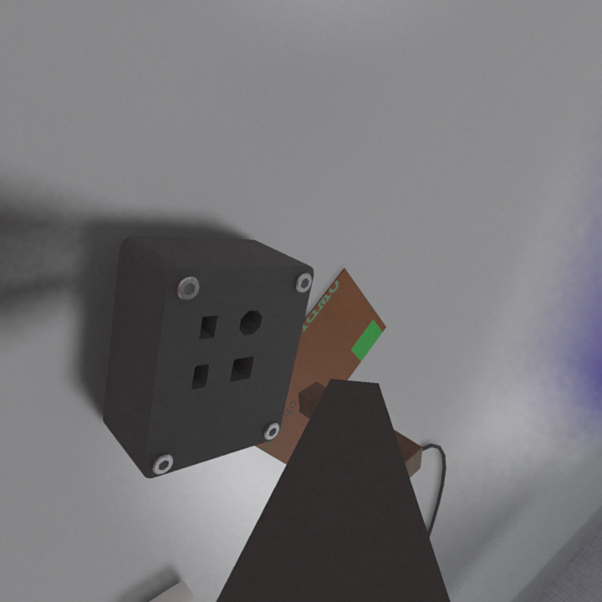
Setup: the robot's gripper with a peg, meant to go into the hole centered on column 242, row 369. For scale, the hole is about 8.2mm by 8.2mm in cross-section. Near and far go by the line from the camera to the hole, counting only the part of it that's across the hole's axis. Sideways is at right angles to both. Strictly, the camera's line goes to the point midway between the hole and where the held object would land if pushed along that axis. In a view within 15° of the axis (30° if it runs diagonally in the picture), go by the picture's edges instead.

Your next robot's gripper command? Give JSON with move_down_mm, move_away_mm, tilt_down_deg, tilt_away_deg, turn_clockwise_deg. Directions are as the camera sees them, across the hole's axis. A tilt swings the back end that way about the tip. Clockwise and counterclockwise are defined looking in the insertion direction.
{"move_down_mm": 5.2, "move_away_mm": 3.8, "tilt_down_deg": 2, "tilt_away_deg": -1, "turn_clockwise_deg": 18}
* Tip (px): (307, 396)
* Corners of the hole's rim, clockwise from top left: (233, 359), (254, 355), (250, 378), (229, 382)
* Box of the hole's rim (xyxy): [229, 355, 254, 382]
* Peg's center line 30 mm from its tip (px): (394, 453)
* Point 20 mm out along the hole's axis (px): (280, 399)
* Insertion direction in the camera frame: [-0.66, -0.36, 0.67]
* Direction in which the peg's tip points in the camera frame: [-0.69, -0.33, 0.65]
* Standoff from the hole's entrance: 30.2 mm
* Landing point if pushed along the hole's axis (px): (245, 351)
